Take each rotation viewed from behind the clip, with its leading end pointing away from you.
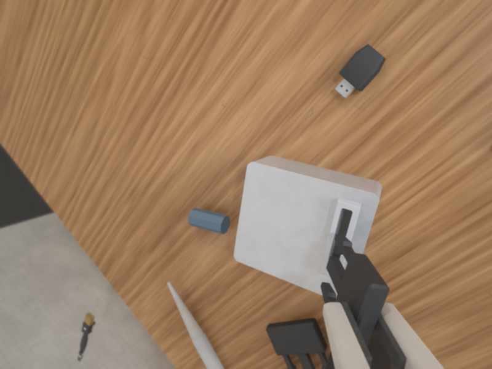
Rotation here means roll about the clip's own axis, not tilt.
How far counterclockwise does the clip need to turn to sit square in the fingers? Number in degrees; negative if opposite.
10

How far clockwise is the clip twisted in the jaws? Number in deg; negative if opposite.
10

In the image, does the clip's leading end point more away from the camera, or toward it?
Away
